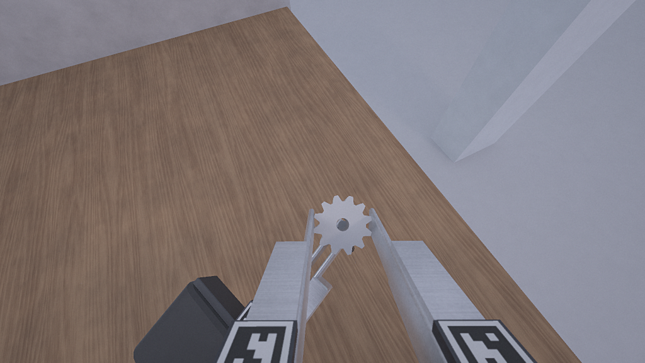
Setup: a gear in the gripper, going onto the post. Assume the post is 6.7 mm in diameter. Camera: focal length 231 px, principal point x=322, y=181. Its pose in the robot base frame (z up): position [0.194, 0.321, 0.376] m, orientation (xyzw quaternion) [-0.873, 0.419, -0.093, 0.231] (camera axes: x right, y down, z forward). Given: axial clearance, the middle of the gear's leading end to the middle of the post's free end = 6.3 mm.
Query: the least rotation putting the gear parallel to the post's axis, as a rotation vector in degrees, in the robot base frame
[-14, 6, -2]
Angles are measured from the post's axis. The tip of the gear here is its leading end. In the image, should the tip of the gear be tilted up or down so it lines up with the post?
down
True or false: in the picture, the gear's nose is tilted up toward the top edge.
True
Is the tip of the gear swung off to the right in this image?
No.
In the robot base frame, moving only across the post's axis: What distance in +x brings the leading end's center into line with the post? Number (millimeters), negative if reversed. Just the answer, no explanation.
0.6
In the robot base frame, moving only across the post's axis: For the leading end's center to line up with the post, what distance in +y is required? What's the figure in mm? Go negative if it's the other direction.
-1.1
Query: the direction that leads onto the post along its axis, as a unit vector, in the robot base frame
[0.17, 0.00, -0.99]
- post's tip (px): x=342, y=225
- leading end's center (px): x=340, y=223
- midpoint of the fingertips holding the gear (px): x=341, y=219
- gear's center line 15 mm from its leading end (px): x=342, y=224
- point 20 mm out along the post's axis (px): x=341, y=219
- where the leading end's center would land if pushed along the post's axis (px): x=341, y=225
